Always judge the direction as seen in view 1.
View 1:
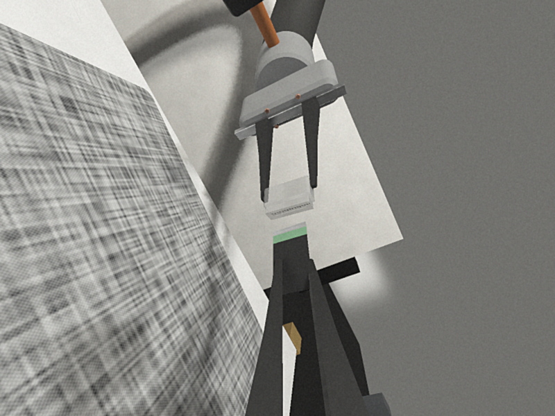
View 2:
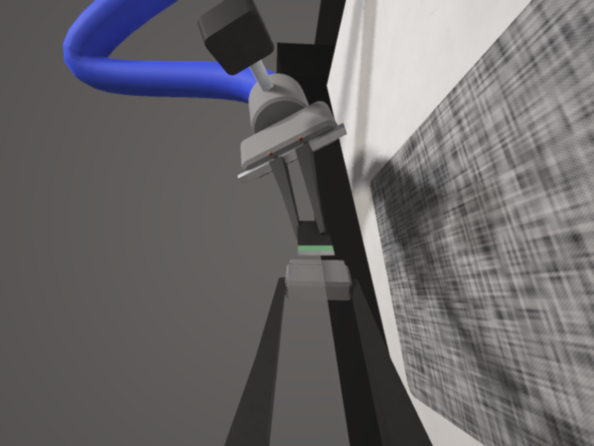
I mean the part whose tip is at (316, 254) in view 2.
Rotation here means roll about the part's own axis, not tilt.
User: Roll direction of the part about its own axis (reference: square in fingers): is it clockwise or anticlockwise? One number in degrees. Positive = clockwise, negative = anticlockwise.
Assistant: -27
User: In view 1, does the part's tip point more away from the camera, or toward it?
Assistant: Away
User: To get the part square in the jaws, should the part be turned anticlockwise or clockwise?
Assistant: Clockwise
